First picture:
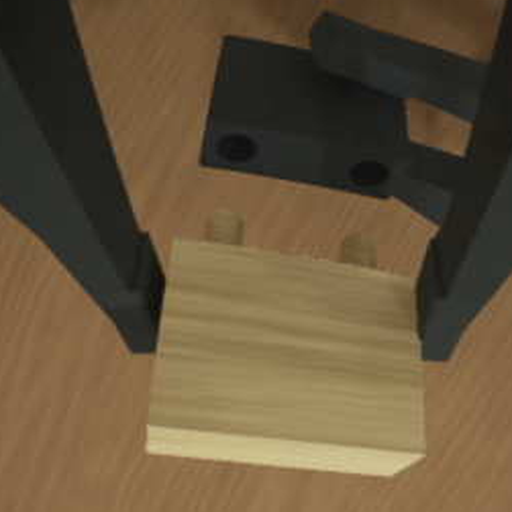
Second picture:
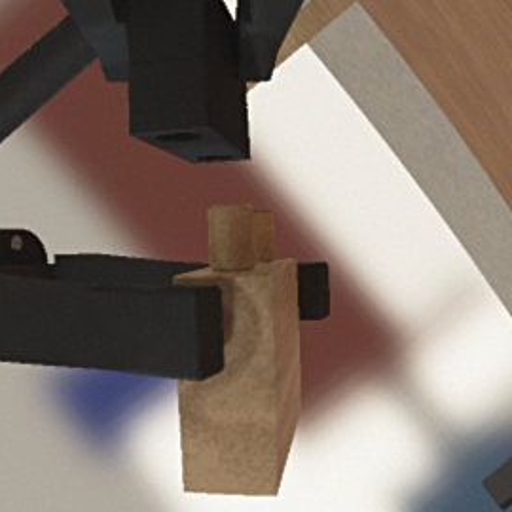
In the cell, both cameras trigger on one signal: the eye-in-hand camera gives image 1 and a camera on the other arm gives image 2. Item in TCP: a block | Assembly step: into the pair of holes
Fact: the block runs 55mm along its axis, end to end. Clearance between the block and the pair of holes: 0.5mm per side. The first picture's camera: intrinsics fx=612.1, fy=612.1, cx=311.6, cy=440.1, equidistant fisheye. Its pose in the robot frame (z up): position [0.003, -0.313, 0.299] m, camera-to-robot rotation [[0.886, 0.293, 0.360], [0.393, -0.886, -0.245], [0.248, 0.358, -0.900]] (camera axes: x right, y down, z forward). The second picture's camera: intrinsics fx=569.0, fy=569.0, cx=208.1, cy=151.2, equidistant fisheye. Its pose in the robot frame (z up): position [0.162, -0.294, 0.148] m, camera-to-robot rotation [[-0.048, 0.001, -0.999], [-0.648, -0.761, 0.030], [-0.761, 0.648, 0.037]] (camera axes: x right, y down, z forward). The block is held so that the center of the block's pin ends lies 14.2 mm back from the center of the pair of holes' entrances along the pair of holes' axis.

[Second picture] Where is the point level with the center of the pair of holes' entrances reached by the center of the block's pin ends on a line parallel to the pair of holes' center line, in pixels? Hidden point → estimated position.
[241, 145]
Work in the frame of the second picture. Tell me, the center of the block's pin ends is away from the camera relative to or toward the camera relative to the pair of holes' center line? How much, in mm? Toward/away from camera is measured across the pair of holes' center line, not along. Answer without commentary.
2 mm toward
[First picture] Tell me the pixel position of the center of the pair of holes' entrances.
[304, 160]
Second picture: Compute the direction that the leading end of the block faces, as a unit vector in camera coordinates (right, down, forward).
[-0.04, -0.99, 0.15]
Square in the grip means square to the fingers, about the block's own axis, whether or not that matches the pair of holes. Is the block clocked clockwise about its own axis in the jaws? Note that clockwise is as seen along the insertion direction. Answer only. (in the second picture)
Yes
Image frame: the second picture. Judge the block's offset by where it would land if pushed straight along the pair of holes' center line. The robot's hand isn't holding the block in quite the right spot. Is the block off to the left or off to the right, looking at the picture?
It's off to the right.
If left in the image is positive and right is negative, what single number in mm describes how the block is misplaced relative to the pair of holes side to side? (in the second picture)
-10 mm
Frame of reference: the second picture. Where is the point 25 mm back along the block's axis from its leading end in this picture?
[248, 319]
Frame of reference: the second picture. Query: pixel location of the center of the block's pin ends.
[244, 208]
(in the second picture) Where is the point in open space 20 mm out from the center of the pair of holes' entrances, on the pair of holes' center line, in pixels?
[202, 236]
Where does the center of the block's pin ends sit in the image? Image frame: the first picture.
[292, 230]
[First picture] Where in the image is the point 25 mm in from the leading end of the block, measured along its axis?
[288, 321]
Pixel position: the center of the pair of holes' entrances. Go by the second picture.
[199, 149]
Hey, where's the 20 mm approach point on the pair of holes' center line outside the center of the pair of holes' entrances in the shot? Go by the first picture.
[301, 225]
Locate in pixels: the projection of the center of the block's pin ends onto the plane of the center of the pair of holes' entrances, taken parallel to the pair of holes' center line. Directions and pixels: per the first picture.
[295, 186]
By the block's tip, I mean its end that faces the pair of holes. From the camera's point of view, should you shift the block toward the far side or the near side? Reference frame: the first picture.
The near side
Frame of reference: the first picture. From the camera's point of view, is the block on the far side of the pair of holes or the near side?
The far side
